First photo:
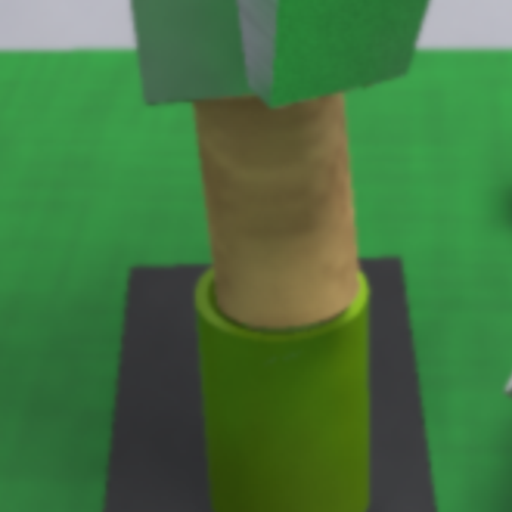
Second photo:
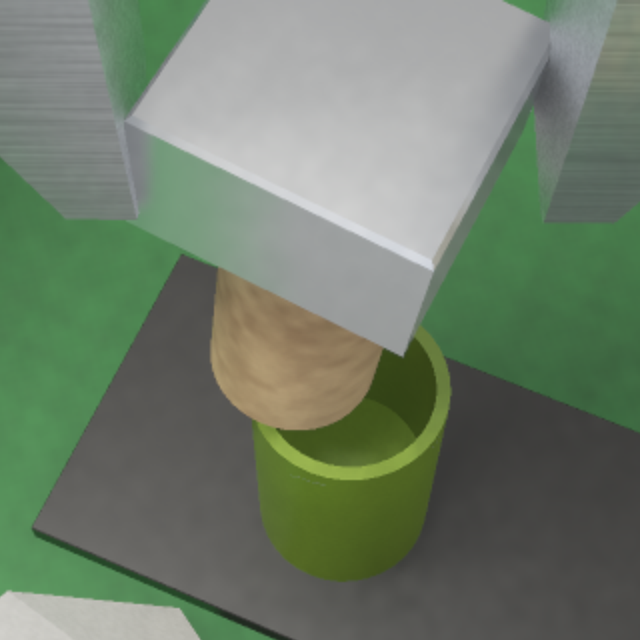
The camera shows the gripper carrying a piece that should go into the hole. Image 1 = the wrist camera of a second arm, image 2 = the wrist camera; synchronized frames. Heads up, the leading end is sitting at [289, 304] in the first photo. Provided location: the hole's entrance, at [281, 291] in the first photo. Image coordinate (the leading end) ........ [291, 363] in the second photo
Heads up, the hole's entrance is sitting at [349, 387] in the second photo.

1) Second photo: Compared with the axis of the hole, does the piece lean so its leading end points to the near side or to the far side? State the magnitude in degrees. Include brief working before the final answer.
If it were straight, the piece would be seen about 28° from end-on
It's seen about 29° from end-on
Its top leans 29 - 28 = 1° to the far side, so its leading end points to the near side
So: Near side, 1 degree
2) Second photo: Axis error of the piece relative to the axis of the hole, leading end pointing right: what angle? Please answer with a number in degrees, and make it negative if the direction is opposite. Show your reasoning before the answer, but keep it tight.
Leading end at [291, 363]
50 mm back along its center line: [351, 72]
If it were straight, that would be at [283, 76]
The difference has a component of 68.7 px right
At about 12.1 px/mm, that's 68.7 / 12.1 = 5.7 mm
Its top leans asin(5.7 / 50) = 7° that way, so its leading end points left
So: -7
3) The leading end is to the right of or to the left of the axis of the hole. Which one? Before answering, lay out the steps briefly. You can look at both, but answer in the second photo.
Leading end at [291, 363], hole at [349, 387]
Gap along the axis ≈ 2.4 mm
Pushed straight in, it lands at [291, 373]
Its miss has a component of 58.0 px left
Scale that way ≈ 8.42 px/mm
Offset = 58.0 / 8.42 = 6.9 mm
So: Left
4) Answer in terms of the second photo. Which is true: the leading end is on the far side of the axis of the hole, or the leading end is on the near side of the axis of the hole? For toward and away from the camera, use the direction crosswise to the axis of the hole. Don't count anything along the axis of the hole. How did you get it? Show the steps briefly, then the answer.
The second photo: leading end at [291, 363], hole at [349, 387]
The first photo: leading end at [289, 304], hole at [281, 291]
Let g be the gap along the axis, d the offset away from the second photo's camera, and s the offset to the right in the second photo
s ≈ -6.9 mm
In the second photo it looks 2.4 mm out along the axis: 0.45 g + 0.89 d + 0.04 s = 2.4
In the first photo it looks -1.9 mm out along the axis: 0.83 g - 0.21 d + 0.51 s = -1.9
Solving: g = 2.4 mm, d = 1.8 mm
So: Far side
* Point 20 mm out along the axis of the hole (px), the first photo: [275, 165]
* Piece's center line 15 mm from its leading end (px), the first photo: [278, 204]
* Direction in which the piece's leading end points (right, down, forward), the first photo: [0.11, 0.90, 0.43]
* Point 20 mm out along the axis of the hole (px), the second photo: [354, 299]
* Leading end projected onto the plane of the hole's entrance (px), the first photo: [290, 319]
